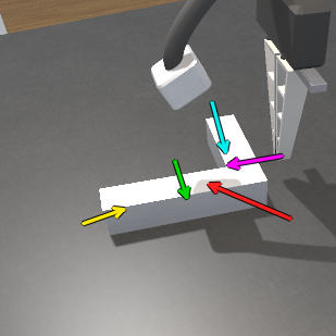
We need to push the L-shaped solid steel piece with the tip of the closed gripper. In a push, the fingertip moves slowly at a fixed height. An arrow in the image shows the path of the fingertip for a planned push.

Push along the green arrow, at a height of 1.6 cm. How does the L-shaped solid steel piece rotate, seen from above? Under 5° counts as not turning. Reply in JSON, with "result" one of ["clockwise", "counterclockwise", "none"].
{"result": "counterclockwise"}
